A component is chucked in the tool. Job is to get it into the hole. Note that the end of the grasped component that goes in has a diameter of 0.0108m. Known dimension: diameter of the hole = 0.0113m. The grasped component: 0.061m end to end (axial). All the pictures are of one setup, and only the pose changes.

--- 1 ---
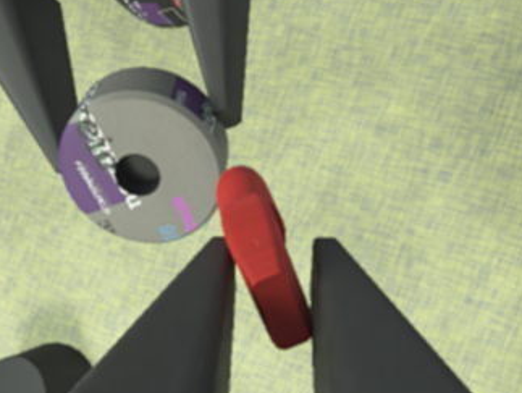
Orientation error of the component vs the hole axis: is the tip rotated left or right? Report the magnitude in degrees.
5 degrees left

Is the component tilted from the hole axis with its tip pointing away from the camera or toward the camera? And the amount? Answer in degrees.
14 degrees away

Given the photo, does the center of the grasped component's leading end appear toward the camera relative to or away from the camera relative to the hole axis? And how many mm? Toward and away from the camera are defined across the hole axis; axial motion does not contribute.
7.7 mm toward

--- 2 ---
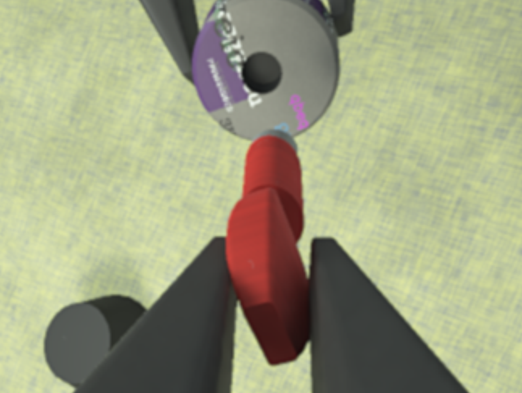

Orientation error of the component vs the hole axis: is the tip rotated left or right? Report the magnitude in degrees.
2 degrees left

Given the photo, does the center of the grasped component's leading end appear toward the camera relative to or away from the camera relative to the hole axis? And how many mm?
0.6 mm away

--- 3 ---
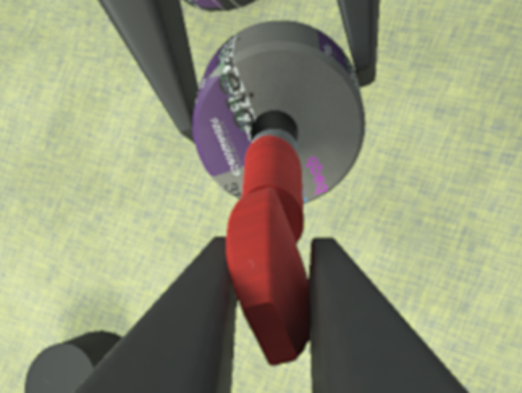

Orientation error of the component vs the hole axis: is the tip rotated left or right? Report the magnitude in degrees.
0 degrees

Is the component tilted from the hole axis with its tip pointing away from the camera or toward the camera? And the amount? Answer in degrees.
0 degrees

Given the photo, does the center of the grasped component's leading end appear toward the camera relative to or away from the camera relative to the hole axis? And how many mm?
0.0 mm

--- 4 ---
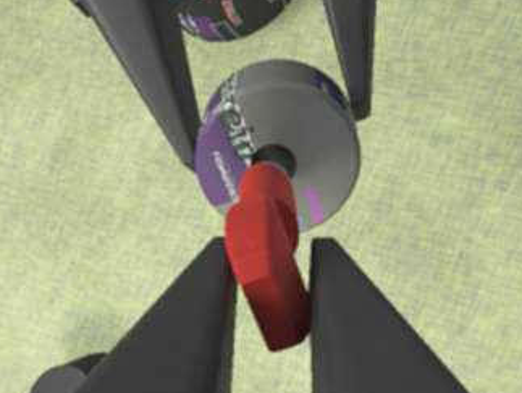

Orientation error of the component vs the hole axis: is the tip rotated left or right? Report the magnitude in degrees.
1 degree left

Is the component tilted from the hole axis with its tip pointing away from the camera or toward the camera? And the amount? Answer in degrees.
9 degrees away

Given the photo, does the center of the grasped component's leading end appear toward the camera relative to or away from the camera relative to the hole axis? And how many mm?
0.3 mm toward

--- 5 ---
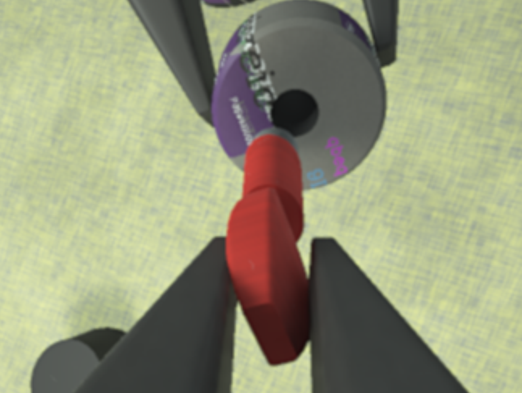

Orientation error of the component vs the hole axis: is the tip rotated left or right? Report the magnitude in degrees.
0 degrees

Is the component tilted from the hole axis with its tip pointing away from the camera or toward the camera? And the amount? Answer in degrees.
1 degree toward

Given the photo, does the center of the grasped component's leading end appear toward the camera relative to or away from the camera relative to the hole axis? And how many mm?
3.7 mm away

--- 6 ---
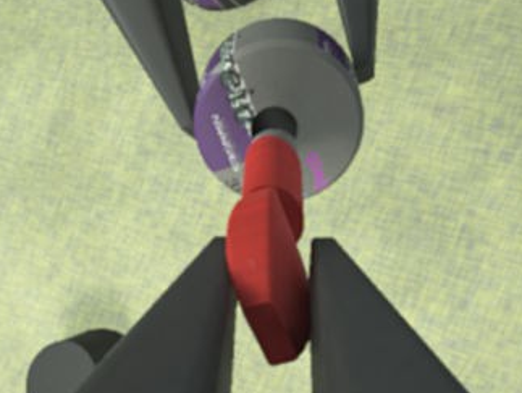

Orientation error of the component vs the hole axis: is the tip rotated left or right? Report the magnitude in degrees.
0 degrees

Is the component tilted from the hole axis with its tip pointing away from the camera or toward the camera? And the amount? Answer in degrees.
0 degrees

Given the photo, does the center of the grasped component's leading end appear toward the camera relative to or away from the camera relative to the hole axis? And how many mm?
0.2 mm toward

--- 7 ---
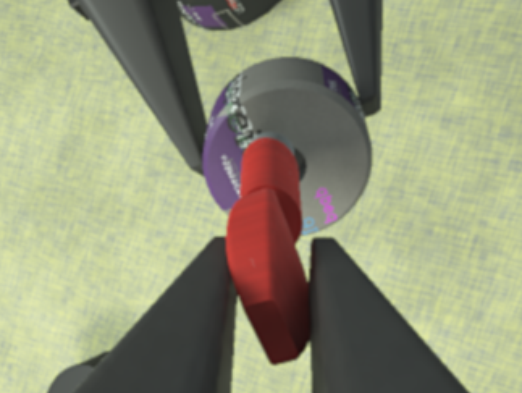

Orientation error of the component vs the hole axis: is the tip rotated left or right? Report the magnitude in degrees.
1 degree left

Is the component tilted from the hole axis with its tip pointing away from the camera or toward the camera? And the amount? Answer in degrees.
0 degrees

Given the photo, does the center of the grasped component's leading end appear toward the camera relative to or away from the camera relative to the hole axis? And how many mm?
6.4 mm toward

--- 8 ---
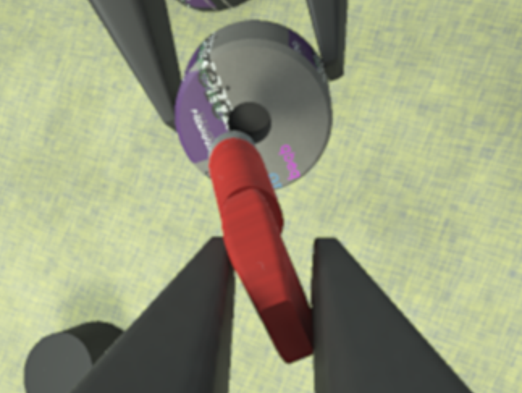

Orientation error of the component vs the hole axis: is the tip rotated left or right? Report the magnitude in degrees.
11 degrees left

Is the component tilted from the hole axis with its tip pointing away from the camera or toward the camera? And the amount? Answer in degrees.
2 degrees away

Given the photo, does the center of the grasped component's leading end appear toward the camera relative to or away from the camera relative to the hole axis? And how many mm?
3.5 mm toward
